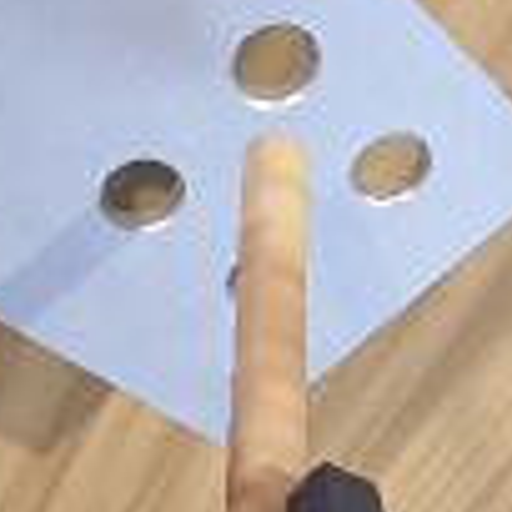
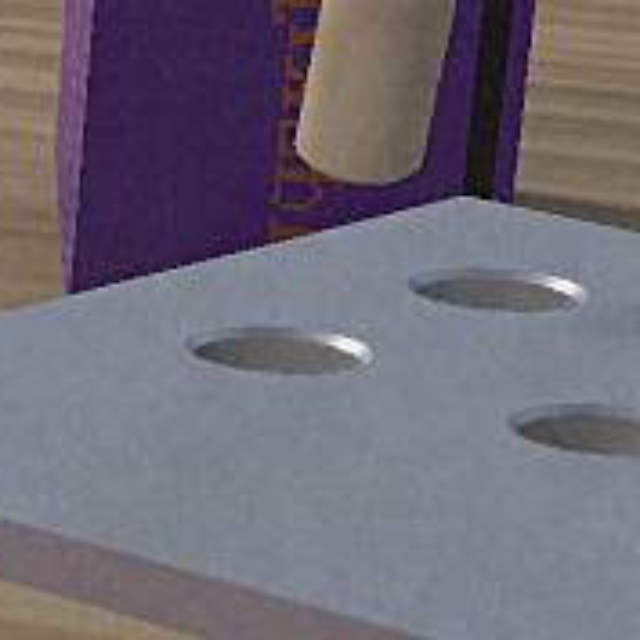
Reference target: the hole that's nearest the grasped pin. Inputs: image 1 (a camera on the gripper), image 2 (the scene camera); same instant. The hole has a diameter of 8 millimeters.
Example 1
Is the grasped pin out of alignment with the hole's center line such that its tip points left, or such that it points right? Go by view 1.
right
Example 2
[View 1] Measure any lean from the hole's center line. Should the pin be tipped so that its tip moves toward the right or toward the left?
Its tip should move toward the left.
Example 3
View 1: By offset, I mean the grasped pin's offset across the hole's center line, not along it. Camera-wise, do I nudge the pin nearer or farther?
nearer
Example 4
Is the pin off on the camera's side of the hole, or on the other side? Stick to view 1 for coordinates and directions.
the other side
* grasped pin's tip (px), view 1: (276, 156)
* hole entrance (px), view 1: (275, 67)
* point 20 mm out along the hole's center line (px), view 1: (333, 203)
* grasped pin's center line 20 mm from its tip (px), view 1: (271, 315)
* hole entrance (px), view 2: (278, 349)
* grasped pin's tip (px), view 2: (357, 156)
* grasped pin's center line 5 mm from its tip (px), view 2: (377, 59)
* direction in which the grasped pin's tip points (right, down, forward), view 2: [-0.04, 0.78, 0.62]
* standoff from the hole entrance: 9.9 mm
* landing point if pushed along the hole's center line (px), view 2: (336, 363)
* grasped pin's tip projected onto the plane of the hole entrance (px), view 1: (250, 92)
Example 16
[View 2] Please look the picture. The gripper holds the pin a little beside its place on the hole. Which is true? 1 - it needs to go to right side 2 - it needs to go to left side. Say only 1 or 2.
2
